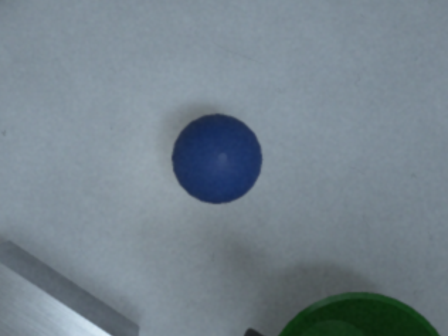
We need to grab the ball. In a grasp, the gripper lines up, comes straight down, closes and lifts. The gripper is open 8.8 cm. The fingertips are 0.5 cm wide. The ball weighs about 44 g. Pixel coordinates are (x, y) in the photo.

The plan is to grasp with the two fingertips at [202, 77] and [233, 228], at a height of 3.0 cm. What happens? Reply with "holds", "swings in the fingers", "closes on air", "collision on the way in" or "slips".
holds
